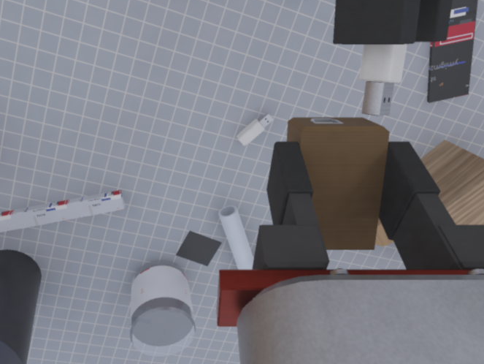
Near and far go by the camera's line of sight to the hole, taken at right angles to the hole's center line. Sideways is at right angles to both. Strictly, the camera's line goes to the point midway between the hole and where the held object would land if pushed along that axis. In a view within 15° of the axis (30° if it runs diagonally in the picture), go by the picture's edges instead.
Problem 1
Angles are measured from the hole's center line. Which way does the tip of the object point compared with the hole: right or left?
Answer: Left
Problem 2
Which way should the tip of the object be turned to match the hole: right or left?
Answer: Right
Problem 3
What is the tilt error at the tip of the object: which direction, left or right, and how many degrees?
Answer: Left, 2°
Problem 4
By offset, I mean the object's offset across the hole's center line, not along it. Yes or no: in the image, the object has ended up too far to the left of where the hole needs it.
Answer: No
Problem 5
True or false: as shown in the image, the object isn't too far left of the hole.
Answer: True
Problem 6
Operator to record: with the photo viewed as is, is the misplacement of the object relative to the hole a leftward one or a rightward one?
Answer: Rightward
